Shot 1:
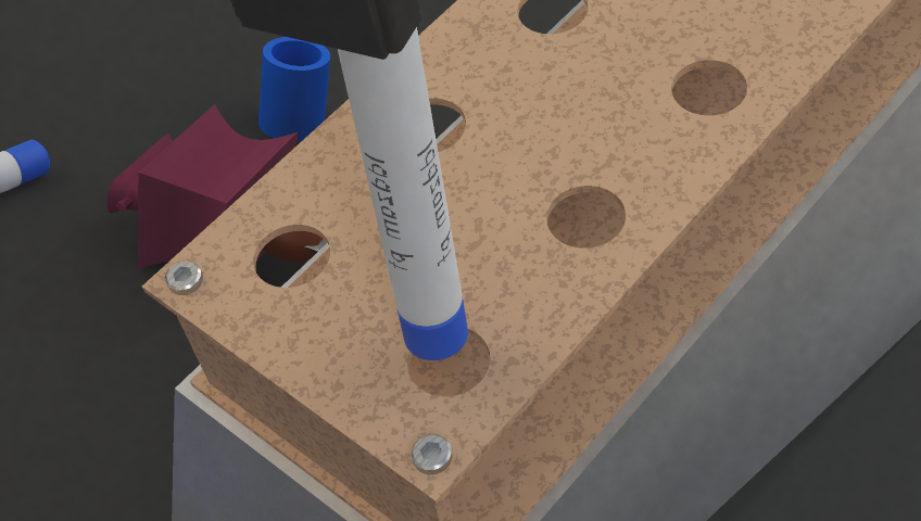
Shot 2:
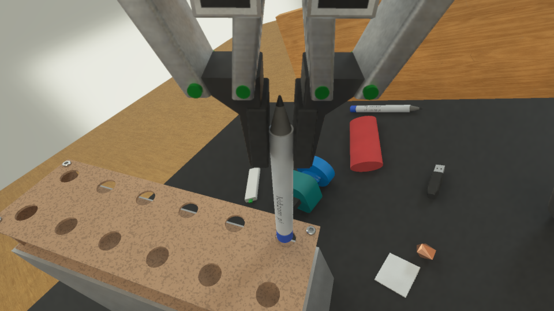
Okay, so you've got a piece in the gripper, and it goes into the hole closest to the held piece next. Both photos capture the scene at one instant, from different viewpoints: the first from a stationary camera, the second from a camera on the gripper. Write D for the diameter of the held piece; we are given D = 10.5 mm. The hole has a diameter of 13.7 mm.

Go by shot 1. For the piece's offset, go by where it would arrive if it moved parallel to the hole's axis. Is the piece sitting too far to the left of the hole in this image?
Yes
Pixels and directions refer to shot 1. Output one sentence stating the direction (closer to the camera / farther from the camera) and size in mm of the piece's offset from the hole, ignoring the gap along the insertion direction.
The piece is 1.6 mm farther from the camera.
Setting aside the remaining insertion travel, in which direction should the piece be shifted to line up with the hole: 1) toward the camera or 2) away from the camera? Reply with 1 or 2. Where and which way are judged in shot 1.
1
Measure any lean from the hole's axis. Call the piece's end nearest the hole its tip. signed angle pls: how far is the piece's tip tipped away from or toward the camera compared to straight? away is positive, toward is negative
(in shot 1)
-1.9°
